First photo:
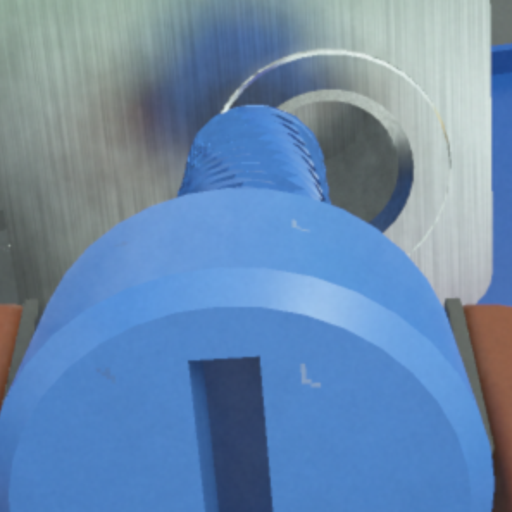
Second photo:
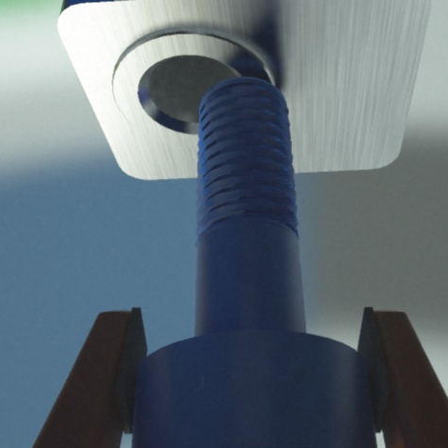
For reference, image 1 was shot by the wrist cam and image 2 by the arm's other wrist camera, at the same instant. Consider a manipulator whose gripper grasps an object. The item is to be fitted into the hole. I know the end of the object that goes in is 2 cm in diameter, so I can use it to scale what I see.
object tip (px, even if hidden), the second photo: [243, 108]
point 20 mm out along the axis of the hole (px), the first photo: [341, 217]
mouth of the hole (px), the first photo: [329, 173]
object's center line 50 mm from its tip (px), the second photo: [250, 314]
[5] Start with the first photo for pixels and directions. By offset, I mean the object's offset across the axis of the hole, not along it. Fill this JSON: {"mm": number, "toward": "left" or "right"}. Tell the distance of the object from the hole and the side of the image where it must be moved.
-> {"mm": 10, "toward": "right"}
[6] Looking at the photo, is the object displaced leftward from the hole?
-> Yes
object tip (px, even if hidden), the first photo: [254, 168]
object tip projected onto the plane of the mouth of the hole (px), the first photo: [254, 165]
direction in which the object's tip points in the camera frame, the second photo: [-0.03, -0.86, 0.51]
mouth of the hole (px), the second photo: [194, 98]
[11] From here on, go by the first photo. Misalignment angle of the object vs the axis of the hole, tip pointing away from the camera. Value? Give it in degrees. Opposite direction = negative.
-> -2
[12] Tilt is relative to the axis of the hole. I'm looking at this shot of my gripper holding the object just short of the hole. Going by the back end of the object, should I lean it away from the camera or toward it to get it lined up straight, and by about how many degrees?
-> Toward the camera, 2°
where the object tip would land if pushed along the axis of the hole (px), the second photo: [243, 102]
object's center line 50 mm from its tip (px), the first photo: [247, 329]
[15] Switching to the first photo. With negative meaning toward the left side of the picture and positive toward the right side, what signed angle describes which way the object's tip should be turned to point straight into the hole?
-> -2°
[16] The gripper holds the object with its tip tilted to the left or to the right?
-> The tip is tilted to the right.
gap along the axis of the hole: 2 mm
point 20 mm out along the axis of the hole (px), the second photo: [190, 172]
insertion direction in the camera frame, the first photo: [-0.01, -0.31, 0.95]
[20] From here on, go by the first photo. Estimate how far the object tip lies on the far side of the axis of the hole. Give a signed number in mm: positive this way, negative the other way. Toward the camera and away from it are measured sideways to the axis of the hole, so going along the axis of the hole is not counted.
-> -3
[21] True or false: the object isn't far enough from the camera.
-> True
